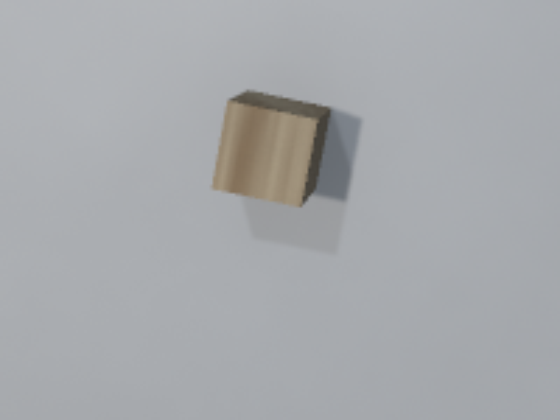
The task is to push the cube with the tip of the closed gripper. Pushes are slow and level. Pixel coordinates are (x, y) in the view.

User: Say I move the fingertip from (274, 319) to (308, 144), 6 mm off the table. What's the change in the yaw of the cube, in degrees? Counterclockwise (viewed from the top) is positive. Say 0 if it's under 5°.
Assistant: 38
